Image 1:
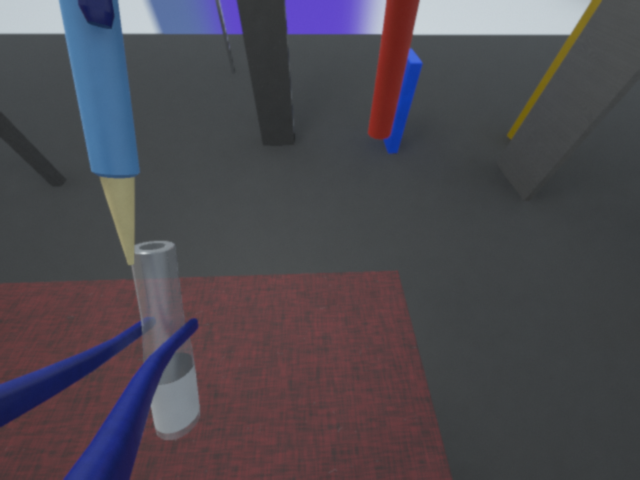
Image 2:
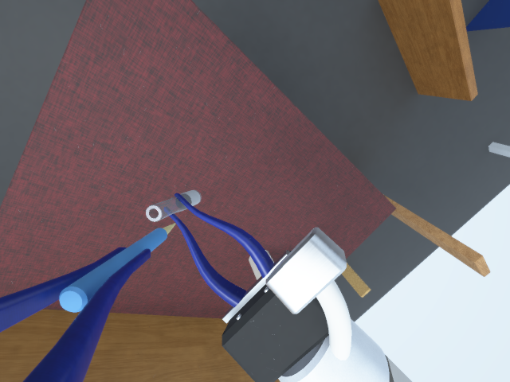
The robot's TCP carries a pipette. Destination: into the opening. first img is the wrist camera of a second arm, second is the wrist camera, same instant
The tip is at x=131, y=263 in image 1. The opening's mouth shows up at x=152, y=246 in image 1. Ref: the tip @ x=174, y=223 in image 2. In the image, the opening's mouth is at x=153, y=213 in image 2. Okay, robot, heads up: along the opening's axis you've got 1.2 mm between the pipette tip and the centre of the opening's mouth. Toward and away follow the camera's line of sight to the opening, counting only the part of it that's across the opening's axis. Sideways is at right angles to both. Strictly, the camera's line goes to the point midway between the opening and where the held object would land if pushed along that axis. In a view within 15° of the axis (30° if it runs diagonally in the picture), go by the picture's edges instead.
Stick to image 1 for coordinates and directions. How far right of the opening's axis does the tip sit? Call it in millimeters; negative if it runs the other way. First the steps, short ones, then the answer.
Tip at x=131, y=263, opening at x=152, y=246
Gap along the axis ≈ 1.2 mm
Pushed straight in, it lands at x=131, y=267
Its miss has a component of 23.7 px left
Scale that way ≈ 3.74 px/mm
Offset = 23.7 / 3.74 = 6.3 mm
So: -6.3
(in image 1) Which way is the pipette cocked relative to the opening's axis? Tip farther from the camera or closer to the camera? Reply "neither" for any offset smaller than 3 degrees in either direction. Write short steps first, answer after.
If it were straight, the pipette would be seen about 71° from end-on
It's seen about 64° from end-on
Its tail end leans 71 - 64 = 7° closer to the camera, so its tip points farther from the camera
So: Farther
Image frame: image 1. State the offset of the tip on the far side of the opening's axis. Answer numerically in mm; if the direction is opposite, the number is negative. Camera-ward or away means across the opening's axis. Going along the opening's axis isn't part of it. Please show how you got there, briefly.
Image 1: tip at x=131, y=263, opening at x=152, y=246
Image 2: tip at x=174, y=223, opening at x=153, y=213
Let g be the gap along the axis, d the offset away from image 1's camera, and s the offset to the right in image 1
s ≈ -6.3 mm
In image 1 it looks -4.3 mm out along the axis: 0.96 g + 0.29 d + 0.01 s = -4.3
In image 2 it looks -10.7 mm out along the axis: 0.57 g + 0.74 d - 0.36 s = -10.7
Solving: g = 1.1 mm, d = -18.4 mm
So: -18.4
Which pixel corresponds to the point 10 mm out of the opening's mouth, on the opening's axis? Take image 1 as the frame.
x=148, y=219
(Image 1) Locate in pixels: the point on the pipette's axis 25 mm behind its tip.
x=117, y=176
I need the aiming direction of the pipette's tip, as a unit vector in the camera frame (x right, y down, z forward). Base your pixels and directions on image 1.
[-0.13, 0.92, 0.37]
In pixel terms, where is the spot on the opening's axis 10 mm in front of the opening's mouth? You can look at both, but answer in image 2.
x=145, y=216
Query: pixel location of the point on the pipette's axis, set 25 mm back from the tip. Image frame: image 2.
x=160, y=234
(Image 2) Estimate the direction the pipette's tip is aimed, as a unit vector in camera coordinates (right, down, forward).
[-0.01, -0.12, 0.99]
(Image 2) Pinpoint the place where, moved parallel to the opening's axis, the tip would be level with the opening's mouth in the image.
x=175, y=223
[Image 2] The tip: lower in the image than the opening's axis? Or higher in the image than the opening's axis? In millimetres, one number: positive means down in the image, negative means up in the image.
14.9
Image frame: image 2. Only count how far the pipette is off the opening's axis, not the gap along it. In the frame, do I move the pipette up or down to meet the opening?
up
